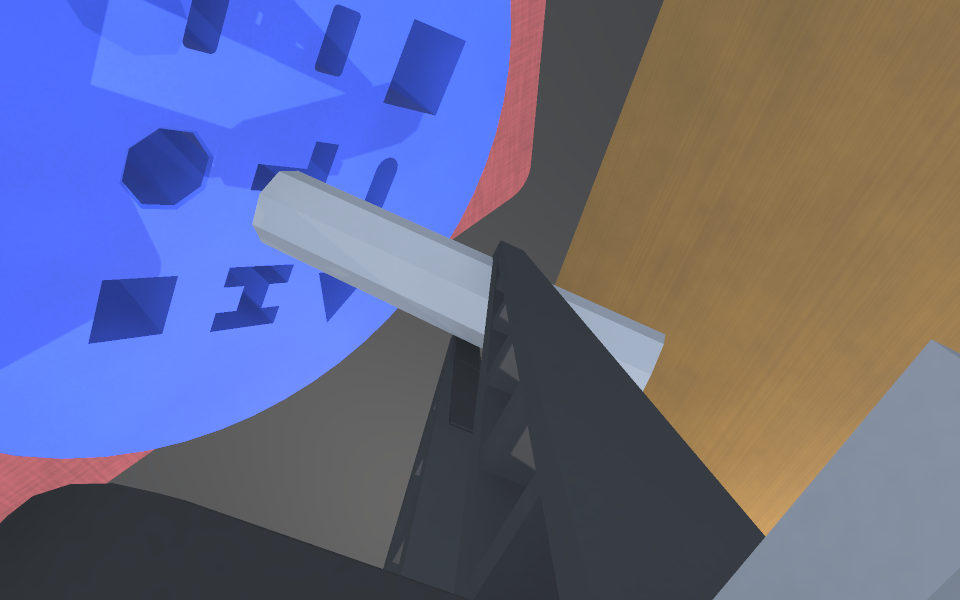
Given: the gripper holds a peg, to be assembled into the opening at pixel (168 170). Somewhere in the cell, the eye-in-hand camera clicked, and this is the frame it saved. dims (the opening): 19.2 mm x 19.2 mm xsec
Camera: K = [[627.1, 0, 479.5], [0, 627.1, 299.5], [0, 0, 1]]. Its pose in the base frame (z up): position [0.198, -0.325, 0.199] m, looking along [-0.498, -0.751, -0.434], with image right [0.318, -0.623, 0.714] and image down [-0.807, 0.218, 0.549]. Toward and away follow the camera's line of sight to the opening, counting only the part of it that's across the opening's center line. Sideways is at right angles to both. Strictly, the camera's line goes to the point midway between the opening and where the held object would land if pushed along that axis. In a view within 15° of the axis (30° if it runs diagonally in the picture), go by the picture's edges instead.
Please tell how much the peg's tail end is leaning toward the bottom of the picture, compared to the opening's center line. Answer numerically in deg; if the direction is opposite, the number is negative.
-14
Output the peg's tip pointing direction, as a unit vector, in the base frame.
[-0.05, 0.31, -0.95]
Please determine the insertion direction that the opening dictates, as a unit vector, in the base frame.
[0.00, 0.00, -1.00]
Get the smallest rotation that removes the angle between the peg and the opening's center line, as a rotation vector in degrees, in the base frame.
[-18, -3, 0]
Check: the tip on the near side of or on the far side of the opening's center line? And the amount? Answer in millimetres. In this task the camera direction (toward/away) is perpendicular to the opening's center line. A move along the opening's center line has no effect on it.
10.2 mm to the far side
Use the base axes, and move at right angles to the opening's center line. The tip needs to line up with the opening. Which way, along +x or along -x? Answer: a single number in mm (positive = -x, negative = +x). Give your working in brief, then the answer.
Move toward the bottom of the picture ≈ 10.7 mm, along [-0.74, 0.67, 0.00]
Move to the far side ≈ -10.2 mm, along [-0.67, -0.74, 0.00]
x: 10.7 × -0.74 + -10.2 × -0.67 = -1.1 mm
Answer: 1.1
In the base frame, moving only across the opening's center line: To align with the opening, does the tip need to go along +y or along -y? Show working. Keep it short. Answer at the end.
Move toward the bottom of the picture ≈ 10.7 mm, along [-0.74, 0.67, 0.00]
Move to the far side ≈ -10.2 mm, along [-0.67, -0.74, 0.00]
y: 10.7 × 0.67 + -10.2 × -0.74 = 14.7 mm
Answer: +y
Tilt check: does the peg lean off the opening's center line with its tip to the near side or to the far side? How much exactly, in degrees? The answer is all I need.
11 deg to the near side
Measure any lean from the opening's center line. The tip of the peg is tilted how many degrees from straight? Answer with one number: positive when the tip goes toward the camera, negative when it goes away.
+11°
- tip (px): (279, 206)
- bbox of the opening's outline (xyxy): [124, 130, 209, 206]
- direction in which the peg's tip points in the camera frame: [-0.89, -0.41, 0.21]
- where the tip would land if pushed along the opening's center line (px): (227, 162)
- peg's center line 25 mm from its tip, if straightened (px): (345, 261)
